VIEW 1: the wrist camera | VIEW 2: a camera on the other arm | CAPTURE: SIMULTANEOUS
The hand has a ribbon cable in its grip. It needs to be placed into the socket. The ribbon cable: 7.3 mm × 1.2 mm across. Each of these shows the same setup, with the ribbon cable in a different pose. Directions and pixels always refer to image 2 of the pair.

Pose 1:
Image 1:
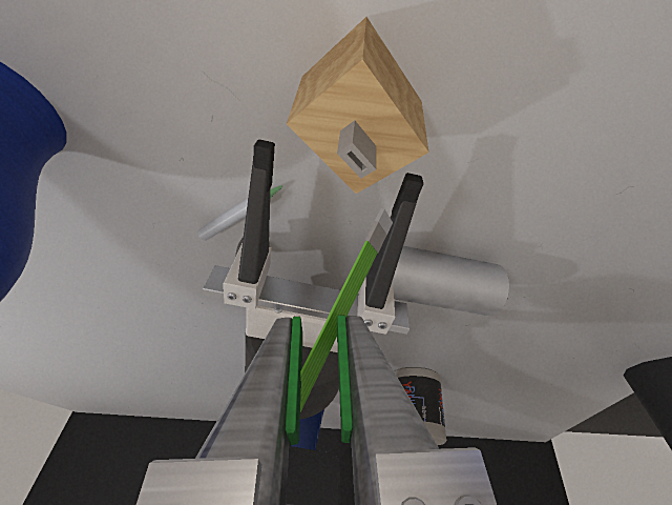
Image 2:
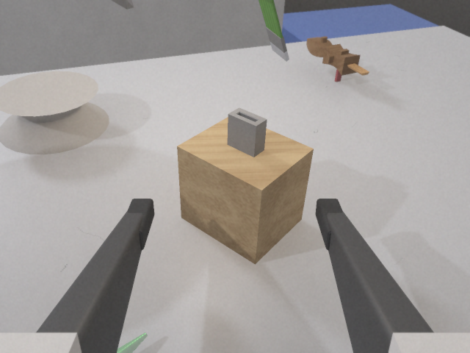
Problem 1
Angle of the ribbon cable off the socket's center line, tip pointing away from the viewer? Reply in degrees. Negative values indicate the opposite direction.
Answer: 27
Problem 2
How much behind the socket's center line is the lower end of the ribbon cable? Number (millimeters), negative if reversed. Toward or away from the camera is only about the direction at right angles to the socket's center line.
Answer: 1.6
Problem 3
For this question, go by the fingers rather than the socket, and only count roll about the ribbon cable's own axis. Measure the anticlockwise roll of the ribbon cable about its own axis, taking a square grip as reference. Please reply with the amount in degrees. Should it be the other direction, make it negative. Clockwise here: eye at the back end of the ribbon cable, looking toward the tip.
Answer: 31
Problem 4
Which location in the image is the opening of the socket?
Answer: (247, 116)
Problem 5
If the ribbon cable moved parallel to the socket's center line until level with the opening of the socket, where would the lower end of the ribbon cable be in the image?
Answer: (274, 116)

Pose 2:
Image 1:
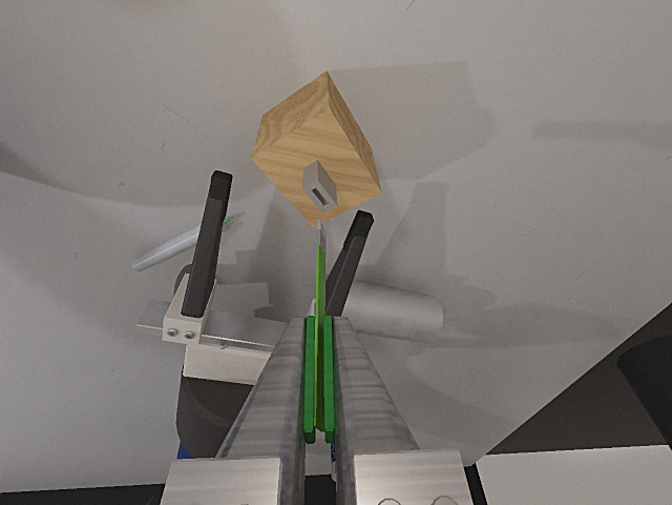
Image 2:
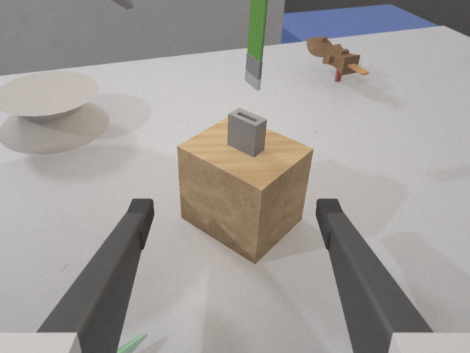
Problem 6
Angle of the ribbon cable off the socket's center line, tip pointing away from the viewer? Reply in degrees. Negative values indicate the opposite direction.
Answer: 6
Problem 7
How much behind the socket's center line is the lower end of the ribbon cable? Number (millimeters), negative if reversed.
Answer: -1.8
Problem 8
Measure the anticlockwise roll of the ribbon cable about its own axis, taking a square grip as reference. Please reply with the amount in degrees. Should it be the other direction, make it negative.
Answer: 13
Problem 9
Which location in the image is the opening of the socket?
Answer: (247, 116)
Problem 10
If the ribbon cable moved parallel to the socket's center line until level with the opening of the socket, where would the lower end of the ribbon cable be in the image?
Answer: (250, 119)
